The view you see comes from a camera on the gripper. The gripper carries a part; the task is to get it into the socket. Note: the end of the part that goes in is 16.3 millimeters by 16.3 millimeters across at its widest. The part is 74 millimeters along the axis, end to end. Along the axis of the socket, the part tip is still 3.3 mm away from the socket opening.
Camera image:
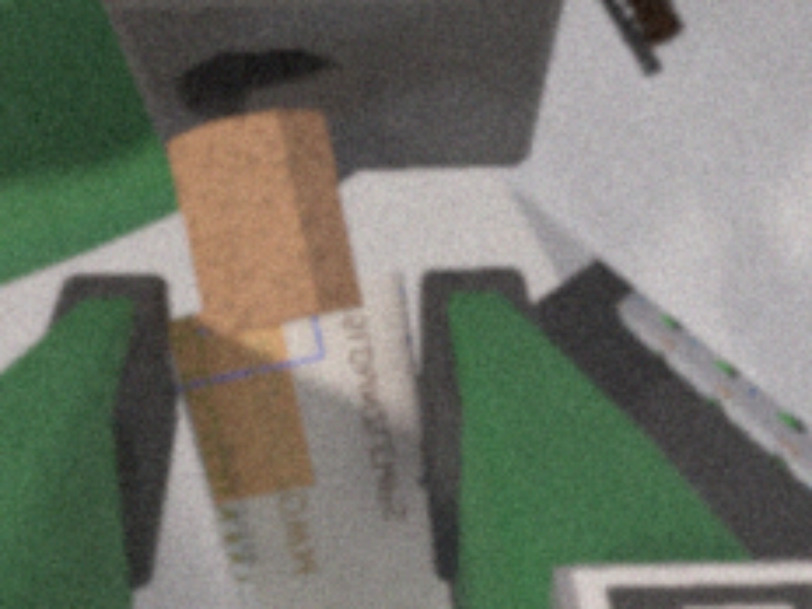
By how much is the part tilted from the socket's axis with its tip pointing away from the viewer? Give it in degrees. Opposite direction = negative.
-12
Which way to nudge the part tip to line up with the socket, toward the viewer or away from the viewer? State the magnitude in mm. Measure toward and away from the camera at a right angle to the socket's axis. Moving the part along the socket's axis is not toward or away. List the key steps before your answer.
Tip at [246, 131], socket at [270, 92]
Gap along the axis ≈ 3.3 mm
Pushed straight in, it lands at [246, 103]
Its miss has a component of 11.1 px away from the viewer
Scale that way ≈ 4.06 px/mm
Offset = 11.1 / 4.06 = 2.7 mm
Answer: 2.7 mm toward
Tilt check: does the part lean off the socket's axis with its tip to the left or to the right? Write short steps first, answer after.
Tip at [246, 131]
30 mm back along its center line: [304, 411]
If it were straight, that would be at [245, 410]
The difference has a component of 59.9 px to the right
At about 9.86 px/mm, that's 59.9 / 9.86 = 6.1 mm
Its back end leans asin(6.1 / 30) = 12° that way, so its tip points to the left
Answer: left
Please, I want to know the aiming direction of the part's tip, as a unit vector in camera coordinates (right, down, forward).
[-0.21, -0.98, 0.05]
